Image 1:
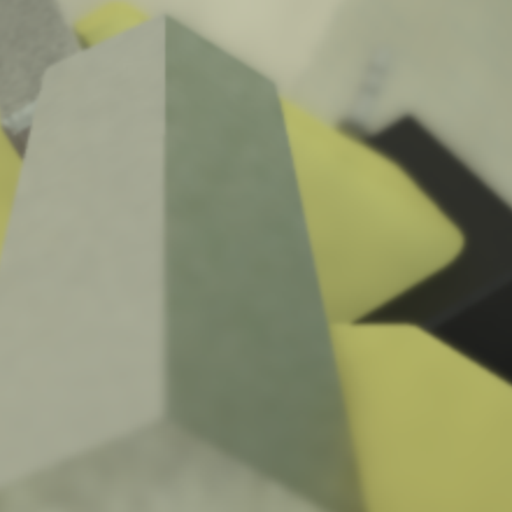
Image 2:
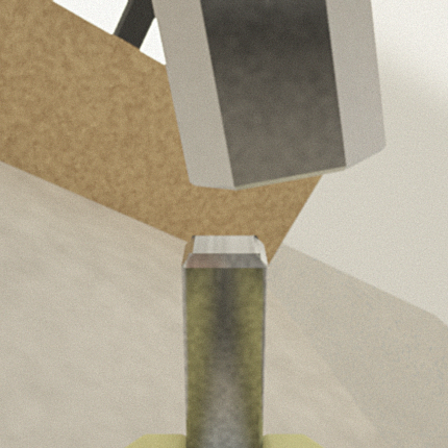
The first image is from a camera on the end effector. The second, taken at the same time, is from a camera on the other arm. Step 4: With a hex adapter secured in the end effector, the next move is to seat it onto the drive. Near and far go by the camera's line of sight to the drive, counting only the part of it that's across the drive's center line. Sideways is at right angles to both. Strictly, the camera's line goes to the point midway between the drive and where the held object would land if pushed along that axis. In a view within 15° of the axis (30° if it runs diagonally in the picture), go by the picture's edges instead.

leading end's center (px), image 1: [157, 135]
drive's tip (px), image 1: [72, 142]
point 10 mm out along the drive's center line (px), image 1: [96, 207]
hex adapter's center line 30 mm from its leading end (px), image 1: [151, 465]
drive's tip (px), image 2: [224, 243]
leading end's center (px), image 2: [286, 168]
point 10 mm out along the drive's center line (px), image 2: [224, 107]
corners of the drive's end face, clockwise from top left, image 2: [191, 234], [257, 234], [260, 254], [188, 254]
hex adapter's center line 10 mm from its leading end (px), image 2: [264, 21]
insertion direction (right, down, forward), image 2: [0.00, 0.92, 0.39]
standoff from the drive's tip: 5.7 mm
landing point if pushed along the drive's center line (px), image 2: [284, 244]
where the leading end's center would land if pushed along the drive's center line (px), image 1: [139, 102]

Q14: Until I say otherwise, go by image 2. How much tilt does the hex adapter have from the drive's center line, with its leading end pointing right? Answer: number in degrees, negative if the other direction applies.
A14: 11

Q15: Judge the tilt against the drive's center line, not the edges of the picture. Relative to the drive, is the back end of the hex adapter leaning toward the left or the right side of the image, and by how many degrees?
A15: Toward the left side, 11 degrees

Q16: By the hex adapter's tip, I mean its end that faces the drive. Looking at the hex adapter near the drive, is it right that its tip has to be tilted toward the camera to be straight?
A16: No

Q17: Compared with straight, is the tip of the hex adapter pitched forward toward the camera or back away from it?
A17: The tip is pitched forward toward the camera.

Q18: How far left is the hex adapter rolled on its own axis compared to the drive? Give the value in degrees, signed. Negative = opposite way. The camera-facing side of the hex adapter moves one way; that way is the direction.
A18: 33

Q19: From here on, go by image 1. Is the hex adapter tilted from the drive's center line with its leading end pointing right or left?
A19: right

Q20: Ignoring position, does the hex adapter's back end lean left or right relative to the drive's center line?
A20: left

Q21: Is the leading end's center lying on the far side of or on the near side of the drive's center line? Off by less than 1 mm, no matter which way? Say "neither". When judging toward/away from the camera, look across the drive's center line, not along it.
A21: neither
